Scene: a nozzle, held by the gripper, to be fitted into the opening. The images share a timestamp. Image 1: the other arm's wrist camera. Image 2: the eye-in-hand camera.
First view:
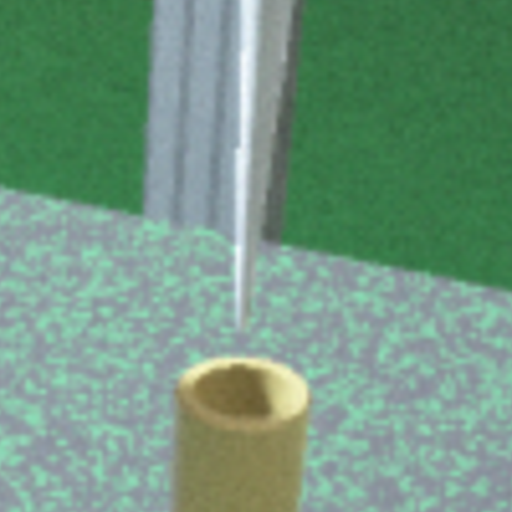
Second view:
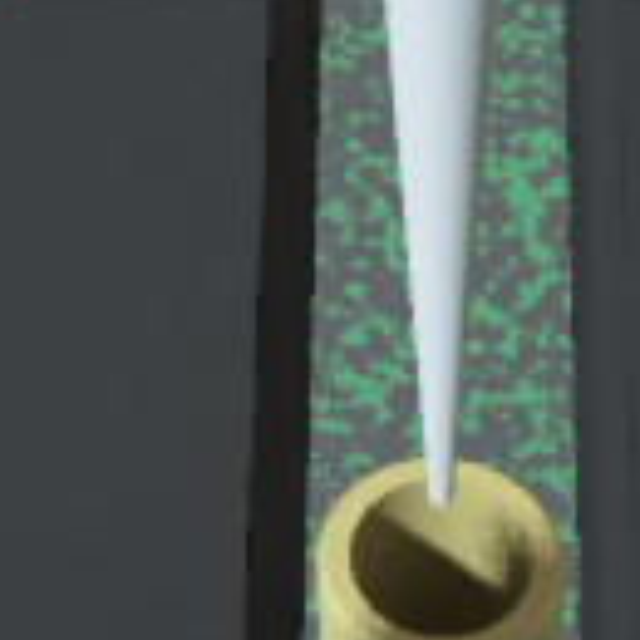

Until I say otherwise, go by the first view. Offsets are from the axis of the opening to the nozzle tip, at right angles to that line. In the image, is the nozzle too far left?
Yes

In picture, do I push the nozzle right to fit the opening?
Yes
